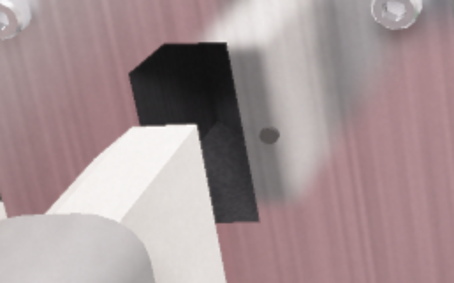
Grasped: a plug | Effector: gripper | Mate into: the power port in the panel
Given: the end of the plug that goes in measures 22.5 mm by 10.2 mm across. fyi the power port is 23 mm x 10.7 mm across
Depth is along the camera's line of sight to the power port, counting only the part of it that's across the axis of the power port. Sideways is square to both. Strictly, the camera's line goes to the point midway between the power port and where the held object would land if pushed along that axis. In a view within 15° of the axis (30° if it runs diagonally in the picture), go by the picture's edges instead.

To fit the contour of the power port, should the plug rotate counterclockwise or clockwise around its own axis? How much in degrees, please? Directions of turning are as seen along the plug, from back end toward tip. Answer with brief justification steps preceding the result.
Across its tip, its midline runs from [111, 222] to [215, 217]
Matched to the power port, that would run from [111, 222] to [215, 217]
So it's rolled about 0°
Answer: 0°
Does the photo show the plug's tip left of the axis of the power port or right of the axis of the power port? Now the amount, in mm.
2.9 mm right
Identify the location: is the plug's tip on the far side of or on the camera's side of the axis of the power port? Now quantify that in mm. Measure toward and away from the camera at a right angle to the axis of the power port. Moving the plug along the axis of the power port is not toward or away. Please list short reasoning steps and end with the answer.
Tip at [163, 220], power port at [193, 136]
Gap along the axis ≈ 7.2 mm
Pushed straight in, it lands at [200, 170]
Its miss has a component of 26.7 px away from the camera
Scale that way ≈ 7.8 px/mm
Offset = 26.7 / 7.8 = 3.4 mm
Answer: 3.4 mm to the far side
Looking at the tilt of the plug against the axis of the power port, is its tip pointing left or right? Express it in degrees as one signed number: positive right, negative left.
-1
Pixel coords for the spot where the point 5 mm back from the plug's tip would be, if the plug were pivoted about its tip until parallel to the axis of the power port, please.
[134, 258]
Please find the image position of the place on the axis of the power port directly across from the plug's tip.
[154, 183]
